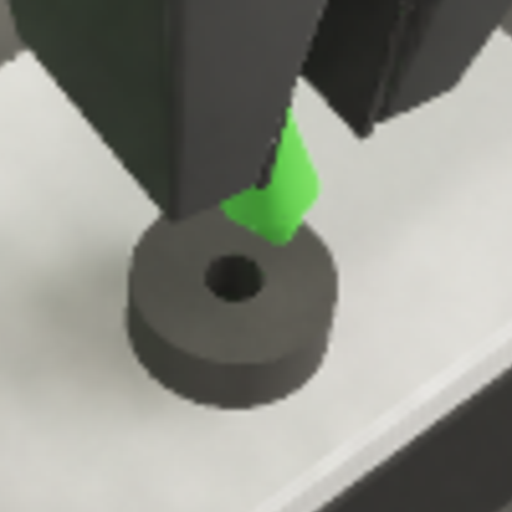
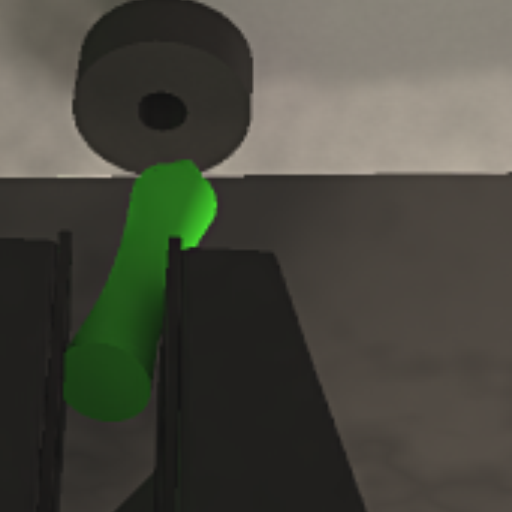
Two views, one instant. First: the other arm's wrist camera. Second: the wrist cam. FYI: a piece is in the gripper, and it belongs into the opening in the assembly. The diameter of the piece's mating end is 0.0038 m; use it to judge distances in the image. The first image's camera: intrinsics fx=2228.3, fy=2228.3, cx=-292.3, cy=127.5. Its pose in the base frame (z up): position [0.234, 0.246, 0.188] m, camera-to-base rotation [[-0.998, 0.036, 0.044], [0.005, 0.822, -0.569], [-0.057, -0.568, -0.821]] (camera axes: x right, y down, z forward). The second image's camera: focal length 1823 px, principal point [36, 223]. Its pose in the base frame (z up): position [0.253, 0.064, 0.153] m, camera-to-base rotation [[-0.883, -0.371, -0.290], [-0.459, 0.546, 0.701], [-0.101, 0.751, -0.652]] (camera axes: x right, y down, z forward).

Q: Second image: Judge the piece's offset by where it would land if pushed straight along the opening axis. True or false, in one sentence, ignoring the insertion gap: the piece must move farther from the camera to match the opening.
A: False, it must not move farther from the camera.
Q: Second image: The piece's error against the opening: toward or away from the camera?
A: Away
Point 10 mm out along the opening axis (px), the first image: [243, 195]
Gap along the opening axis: 5.1 mm
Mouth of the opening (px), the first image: [233, 277]
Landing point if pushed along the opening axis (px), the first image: [273, 276]
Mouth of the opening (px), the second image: [161, 112]
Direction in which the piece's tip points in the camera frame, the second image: [0.27, -0.53, 0.80]
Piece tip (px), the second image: [186, 168]
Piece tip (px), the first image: [279, 235]
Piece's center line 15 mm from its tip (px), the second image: [147, 268]
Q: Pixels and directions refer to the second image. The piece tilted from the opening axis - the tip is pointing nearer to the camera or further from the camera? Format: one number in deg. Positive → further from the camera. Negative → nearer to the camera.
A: 10.0
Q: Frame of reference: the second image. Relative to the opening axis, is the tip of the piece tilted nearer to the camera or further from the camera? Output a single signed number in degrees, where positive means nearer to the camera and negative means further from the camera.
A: -10.0
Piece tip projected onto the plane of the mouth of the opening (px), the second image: [189, 127]
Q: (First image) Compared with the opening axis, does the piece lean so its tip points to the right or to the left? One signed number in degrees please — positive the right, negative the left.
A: 13.5
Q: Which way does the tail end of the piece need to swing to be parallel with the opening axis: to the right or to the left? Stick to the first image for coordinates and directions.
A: Right
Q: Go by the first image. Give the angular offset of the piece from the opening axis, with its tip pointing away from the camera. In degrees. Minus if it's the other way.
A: -1.1
